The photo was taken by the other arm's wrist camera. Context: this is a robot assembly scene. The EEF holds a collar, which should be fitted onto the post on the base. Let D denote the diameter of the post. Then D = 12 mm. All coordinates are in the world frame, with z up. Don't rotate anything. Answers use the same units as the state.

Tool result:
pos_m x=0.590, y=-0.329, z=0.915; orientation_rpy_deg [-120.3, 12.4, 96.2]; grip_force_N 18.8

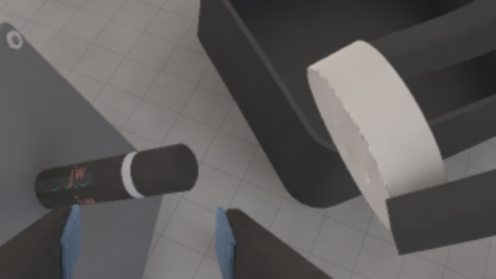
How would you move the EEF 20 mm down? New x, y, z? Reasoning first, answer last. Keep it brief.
Now at x=0.590, y=-0.329, z=0.915
Move by x=0.000, y=0.000, z=-0.020
x: 0.590 + 0.000 = 0.590
y: -0.329 + 0.000 = -0.329
z: 0.915 - 0.020 = 0.895
Answer: x=0.590, y=-0.329, z=0.895
